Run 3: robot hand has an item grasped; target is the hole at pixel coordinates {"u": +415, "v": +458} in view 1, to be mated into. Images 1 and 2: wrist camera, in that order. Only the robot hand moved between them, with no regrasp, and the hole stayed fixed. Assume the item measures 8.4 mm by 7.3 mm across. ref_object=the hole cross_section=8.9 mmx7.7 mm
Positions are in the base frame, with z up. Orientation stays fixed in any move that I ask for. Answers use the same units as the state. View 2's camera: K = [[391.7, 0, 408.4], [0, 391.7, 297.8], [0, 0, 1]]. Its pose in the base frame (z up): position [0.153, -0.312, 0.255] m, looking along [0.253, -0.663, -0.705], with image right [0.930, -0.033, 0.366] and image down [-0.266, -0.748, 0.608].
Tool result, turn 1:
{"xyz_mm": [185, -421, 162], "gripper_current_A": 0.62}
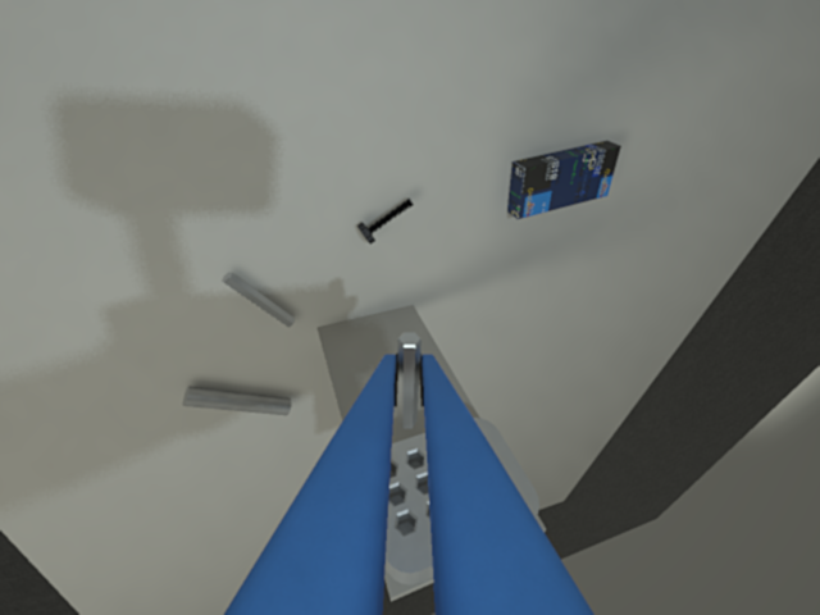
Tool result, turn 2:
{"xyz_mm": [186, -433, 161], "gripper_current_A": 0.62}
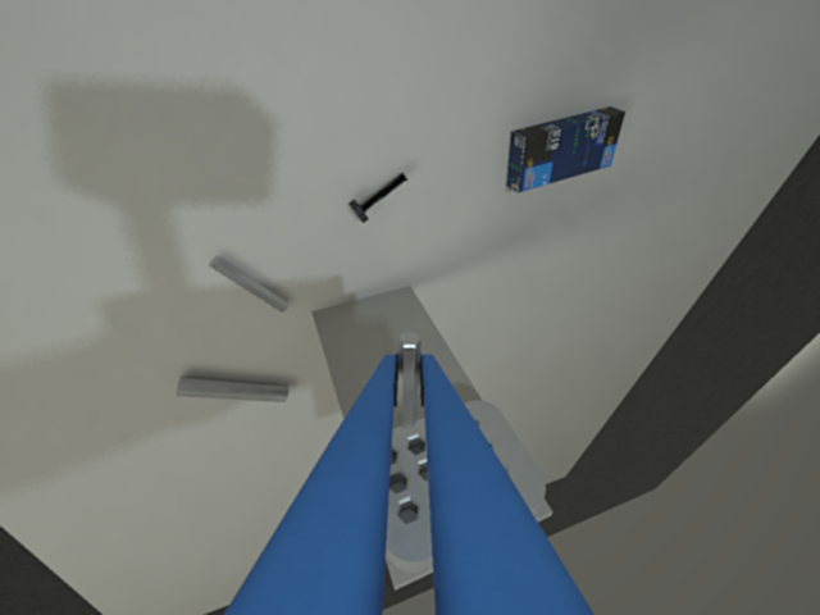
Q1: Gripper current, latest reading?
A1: 0.62 A
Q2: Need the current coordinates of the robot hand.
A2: [186, -433, 161]
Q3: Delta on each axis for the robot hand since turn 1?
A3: [1, -12, -1]
